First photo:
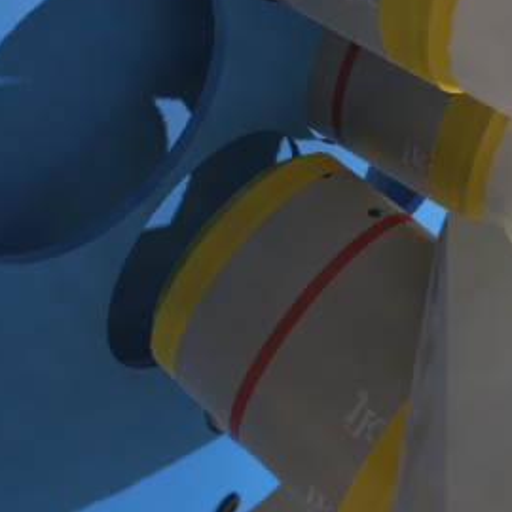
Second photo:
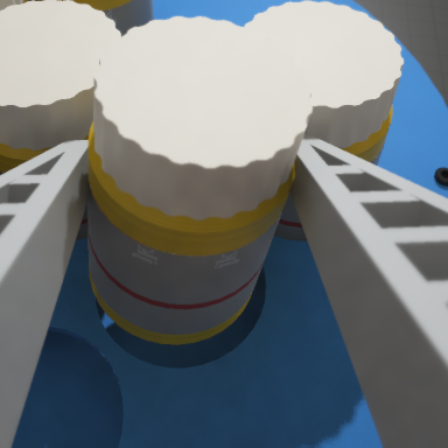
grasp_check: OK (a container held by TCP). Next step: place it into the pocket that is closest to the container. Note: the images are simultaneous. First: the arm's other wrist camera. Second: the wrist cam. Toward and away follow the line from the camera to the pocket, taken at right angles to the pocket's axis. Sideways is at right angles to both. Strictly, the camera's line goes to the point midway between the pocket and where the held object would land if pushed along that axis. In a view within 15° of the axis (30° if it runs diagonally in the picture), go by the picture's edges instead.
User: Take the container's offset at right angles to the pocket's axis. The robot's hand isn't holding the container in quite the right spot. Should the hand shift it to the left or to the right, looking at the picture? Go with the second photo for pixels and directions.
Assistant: It should shift it to the right.
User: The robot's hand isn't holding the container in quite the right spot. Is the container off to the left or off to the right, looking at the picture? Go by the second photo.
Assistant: It's off to the left.
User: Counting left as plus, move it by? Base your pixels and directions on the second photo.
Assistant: -2 mm
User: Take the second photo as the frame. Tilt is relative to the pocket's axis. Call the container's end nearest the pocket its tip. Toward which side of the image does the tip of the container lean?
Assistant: Left
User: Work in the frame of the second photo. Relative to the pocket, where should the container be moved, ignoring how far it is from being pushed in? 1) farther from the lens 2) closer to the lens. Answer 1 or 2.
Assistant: 2
